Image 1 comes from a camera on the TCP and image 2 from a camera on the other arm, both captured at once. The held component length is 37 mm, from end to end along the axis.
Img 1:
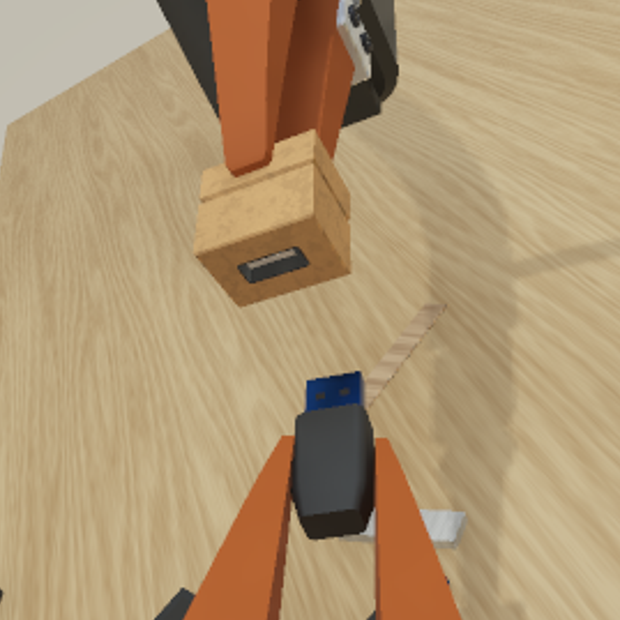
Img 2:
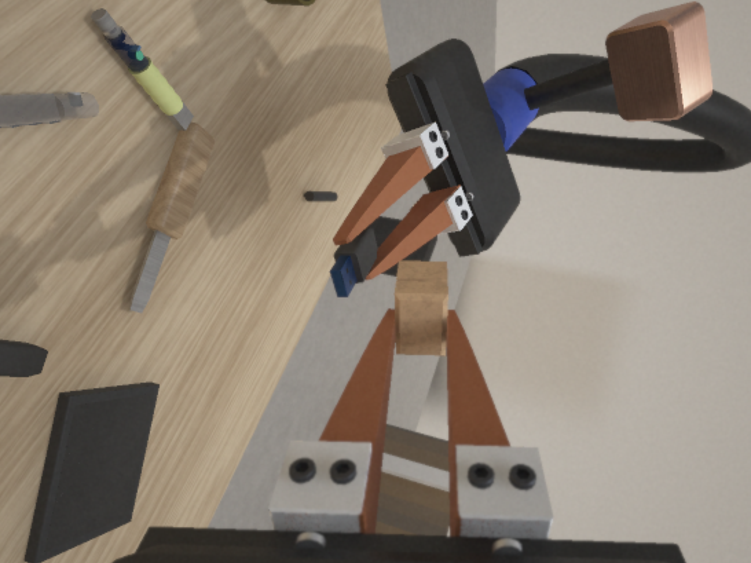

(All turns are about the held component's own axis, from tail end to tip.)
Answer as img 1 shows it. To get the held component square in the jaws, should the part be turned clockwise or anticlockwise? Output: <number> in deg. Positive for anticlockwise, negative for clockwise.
-15.0
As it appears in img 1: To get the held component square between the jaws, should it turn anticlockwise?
No
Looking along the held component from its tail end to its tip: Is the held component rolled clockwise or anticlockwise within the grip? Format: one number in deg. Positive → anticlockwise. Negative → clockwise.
15.0
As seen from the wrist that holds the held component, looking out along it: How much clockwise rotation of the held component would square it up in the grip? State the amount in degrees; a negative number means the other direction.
15.0
